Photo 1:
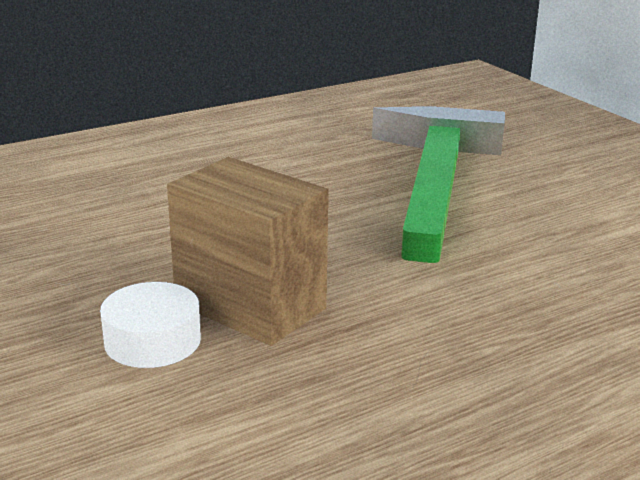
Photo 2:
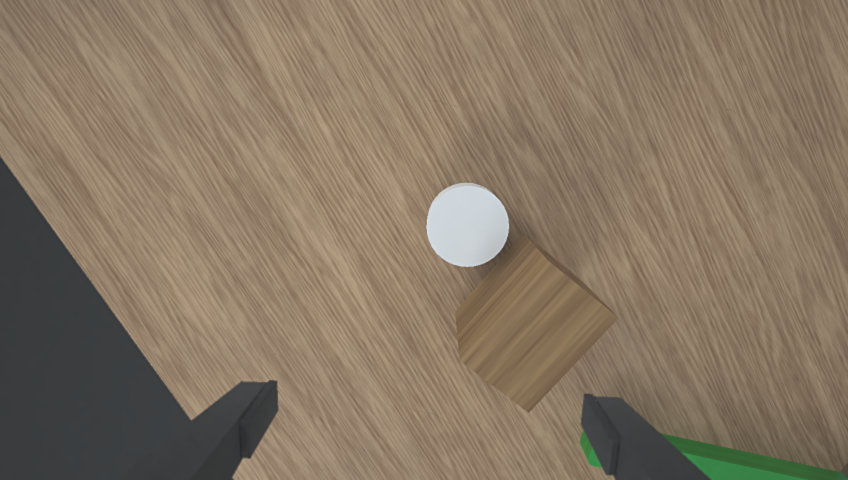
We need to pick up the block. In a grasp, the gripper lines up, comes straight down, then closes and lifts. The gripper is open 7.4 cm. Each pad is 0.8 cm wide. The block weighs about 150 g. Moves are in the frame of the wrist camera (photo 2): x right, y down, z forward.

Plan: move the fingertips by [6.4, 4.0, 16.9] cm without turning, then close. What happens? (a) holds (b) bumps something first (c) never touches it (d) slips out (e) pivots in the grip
d

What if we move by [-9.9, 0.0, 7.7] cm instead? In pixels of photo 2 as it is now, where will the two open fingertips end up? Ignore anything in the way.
[90, 334] and [272, 341]

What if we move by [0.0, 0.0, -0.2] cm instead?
[275, 398] and [584, 411]

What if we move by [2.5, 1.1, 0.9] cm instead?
[381, 427] and [664, 439]
